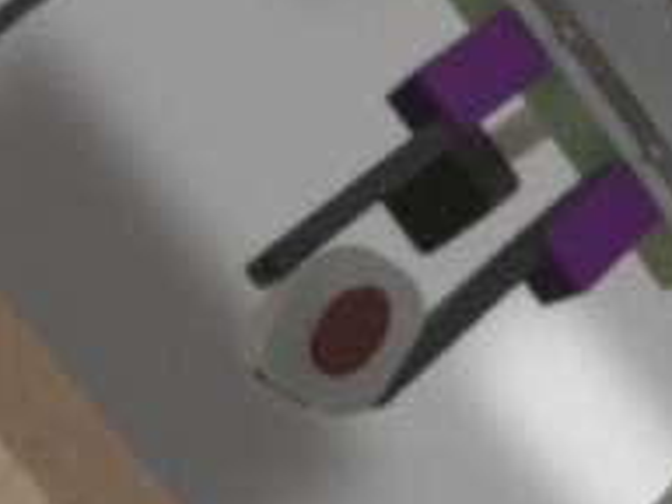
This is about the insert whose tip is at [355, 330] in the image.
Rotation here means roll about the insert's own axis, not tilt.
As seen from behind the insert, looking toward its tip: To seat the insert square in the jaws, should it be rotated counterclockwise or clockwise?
counterclockwise
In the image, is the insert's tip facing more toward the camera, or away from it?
toward
